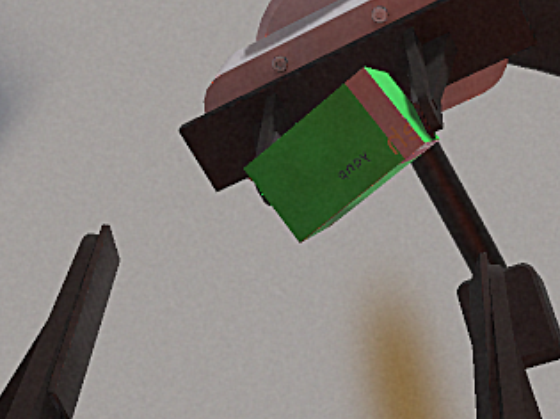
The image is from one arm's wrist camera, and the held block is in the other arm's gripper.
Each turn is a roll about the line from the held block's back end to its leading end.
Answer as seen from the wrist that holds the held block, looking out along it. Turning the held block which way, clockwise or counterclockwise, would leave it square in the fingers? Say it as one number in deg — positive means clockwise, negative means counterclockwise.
-14

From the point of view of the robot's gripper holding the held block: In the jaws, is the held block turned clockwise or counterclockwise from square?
Clockwise

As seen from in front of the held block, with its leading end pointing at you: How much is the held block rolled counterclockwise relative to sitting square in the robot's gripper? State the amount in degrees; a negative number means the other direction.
14

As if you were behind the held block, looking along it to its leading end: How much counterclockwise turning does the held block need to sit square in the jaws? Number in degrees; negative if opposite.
14
